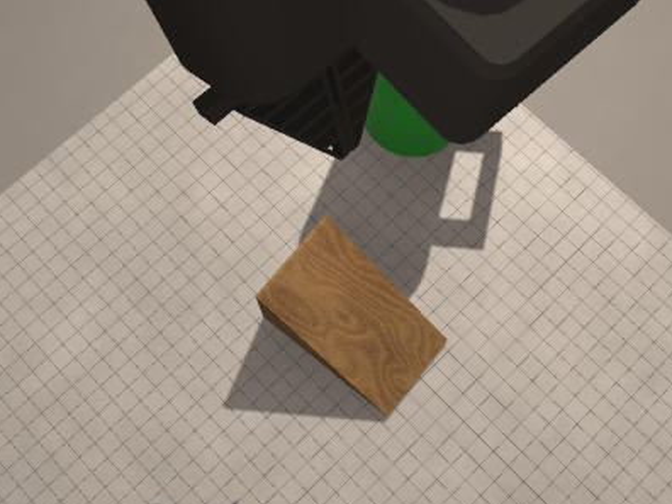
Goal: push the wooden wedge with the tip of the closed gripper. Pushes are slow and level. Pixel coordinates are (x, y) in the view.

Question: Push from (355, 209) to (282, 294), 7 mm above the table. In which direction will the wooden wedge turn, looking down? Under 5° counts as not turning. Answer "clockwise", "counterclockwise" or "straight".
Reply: counterclockwise
